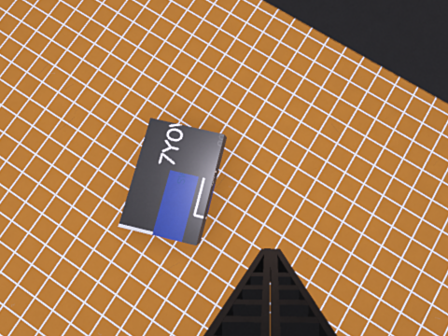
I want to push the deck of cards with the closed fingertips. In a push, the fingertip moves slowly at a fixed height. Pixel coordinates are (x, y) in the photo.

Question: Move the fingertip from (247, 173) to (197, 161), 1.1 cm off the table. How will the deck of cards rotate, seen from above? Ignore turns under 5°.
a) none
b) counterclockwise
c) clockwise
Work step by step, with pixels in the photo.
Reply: In the photo, it goes mostly left.
The center of mass is at (175, 179).
The push's line passes above the center of mass.
Pushing left, above the center of mass, turns it counterclockwise.
Answer: b
